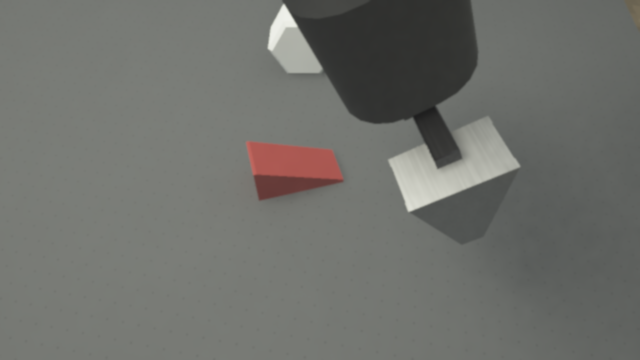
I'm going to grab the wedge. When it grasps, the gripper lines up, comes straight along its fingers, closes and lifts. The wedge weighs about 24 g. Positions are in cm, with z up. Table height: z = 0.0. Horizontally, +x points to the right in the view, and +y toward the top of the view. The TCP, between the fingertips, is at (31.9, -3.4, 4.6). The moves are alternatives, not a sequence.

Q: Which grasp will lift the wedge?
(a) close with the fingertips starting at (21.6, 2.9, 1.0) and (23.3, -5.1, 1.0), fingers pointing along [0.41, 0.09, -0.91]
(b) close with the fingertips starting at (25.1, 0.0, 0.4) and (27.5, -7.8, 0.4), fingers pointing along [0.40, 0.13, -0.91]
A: (a)
